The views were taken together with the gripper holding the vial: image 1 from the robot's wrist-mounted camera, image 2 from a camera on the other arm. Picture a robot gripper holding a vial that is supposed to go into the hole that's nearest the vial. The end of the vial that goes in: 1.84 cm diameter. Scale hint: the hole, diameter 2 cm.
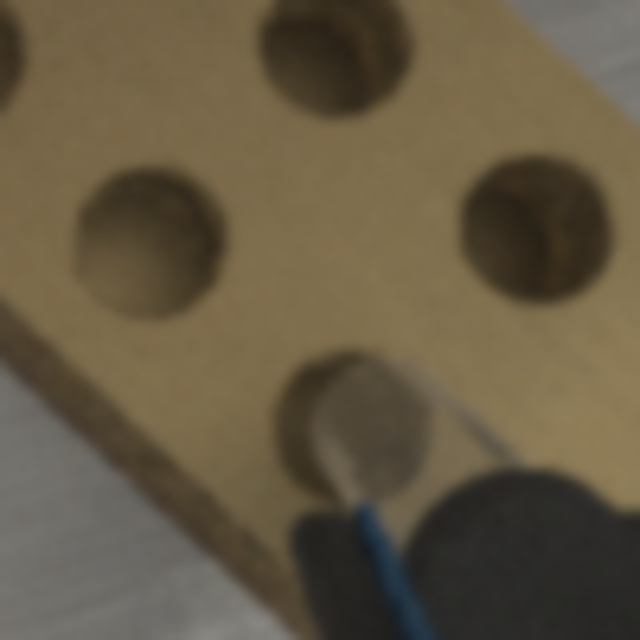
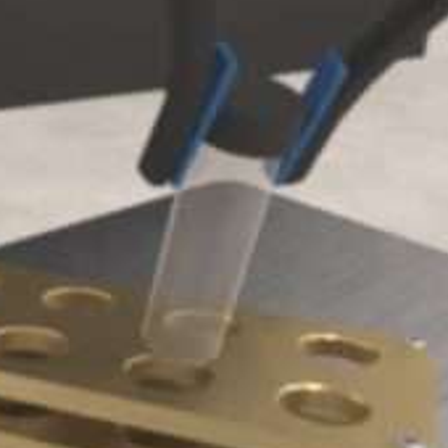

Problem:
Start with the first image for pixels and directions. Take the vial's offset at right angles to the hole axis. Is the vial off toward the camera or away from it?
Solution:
away
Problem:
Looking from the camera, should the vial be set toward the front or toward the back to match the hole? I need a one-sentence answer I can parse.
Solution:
It should be set toward the front.
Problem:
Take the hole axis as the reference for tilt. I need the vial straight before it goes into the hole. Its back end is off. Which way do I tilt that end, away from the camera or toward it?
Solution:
Away from the camera.
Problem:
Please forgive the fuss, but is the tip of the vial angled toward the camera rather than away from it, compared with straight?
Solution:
No
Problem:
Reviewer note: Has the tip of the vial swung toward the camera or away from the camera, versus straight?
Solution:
The tip has swung 6.3° away from the camera.
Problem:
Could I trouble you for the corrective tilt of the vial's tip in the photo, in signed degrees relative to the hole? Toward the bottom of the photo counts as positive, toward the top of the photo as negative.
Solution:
+17.7°
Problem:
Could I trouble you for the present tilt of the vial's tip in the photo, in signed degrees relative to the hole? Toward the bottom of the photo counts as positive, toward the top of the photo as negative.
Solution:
-17.7°
